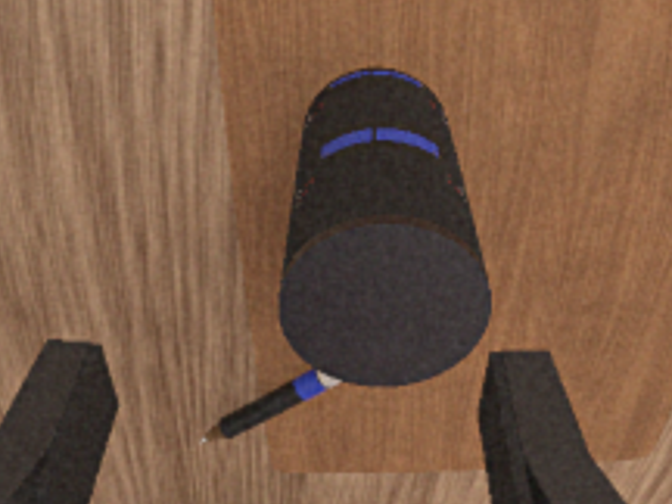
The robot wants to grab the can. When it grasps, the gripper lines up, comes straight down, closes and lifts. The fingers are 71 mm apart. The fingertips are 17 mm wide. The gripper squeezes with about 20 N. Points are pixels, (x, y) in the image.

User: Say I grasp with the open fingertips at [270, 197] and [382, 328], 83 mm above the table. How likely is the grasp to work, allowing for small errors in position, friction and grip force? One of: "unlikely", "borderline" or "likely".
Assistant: borderline
